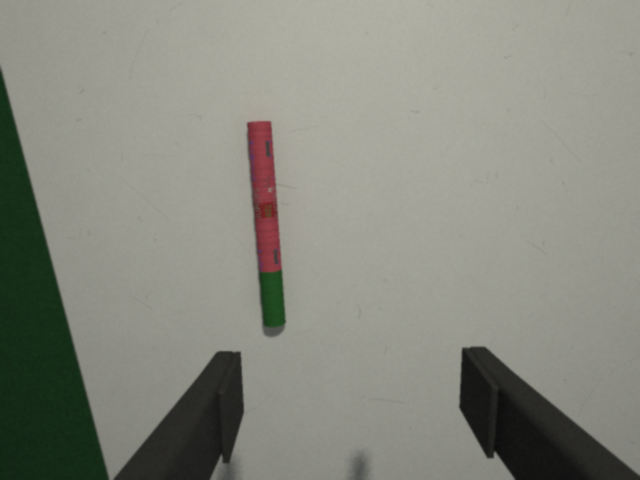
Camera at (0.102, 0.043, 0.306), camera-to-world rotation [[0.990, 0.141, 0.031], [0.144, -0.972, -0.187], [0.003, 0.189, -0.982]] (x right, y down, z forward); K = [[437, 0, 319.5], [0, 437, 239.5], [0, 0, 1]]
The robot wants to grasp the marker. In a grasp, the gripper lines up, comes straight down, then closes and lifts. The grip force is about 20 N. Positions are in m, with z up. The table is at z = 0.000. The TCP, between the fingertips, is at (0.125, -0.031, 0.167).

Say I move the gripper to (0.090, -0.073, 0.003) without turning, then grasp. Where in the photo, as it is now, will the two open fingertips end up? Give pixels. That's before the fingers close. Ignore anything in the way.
(227, 314) and (330, 312)

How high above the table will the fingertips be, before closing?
0.003 m

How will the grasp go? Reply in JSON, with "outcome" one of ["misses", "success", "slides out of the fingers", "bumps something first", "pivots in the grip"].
{"outcome": "success"}

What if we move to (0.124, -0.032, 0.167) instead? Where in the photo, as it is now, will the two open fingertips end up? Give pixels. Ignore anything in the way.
(240, 384) and (457, 380)

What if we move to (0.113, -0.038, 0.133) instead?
(226, 352) and (403, 349)

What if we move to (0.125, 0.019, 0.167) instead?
(259, 241) and (491, 237)
